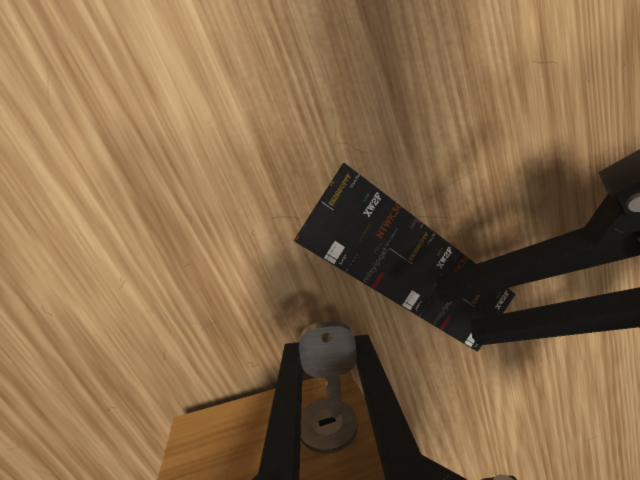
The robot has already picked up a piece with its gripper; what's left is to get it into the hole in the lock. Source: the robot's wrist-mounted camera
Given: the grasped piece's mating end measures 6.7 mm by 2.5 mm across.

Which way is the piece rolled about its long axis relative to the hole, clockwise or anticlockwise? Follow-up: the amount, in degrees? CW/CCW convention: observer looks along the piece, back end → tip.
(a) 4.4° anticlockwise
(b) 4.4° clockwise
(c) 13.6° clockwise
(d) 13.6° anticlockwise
c
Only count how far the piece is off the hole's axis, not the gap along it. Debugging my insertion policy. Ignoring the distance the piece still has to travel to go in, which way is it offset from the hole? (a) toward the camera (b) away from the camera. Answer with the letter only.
a
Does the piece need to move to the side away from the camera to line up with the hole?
Yes
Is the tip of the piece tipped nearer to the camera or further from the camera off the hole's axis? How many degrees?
0.1° nearer
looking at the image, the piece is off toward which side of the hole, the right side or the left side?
the right side
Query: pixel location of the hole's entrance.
[327, 421]
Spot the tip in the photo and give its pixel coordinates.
[334, 415]
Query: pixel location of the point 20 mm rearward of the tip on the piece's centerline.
[330, 370]
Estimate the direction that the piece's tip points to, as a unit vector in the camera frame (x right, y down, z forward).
[0.10, 0.97, 0.23]
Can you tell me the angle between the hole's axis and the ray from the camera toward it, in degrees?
44.7
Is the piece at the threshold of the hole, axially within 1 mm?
No
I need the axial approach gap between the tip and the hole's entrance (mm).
7.5
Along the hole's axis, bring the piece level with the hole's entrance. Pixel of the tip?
[336, 430]
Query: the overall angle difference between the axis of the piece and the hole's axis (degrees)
0.2
